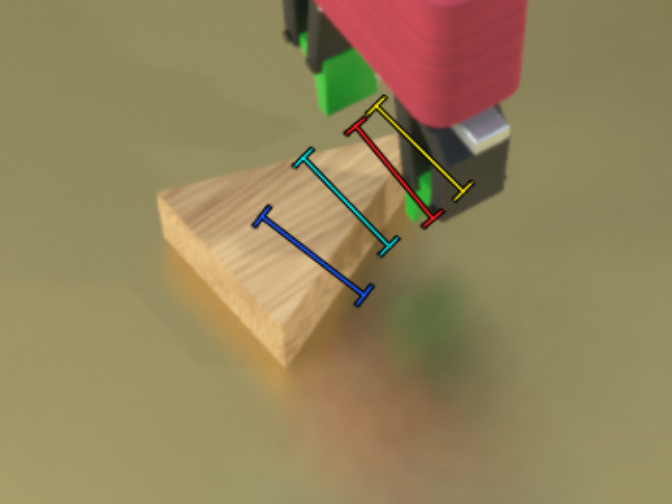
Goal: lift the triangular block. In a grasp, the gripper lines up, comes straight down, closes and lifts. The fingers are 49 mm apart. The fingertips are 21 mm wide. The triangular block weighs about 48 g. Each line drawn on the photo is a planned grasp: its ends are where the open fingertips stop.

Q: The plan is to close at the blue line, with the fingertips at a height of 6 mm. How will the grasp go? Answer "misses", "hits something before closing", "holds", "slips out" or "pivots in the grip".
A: hits something before closing
